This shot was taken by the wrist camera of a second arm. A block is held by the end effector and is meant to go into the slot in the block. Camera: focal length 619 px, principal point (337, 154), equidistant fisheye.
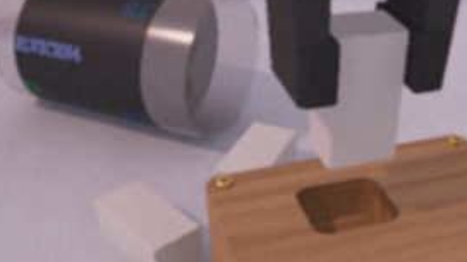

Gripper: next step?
It's lined up and straight, so slide it straight in.
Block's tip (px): (351, 148)
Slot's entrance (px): (346, 204)
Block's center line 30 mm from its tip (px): (359, 44)
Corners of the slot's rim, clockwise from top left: (291, 190), (372, 174), (405, 218), (317, 237)
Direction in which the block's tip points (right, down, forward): [-0.05, 0.83, 0.55]
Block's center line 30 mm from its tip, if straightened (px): (359, 44)
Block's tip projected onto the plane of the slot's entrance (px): (346, 204)
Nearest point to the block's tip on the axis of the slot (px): (351, 148)
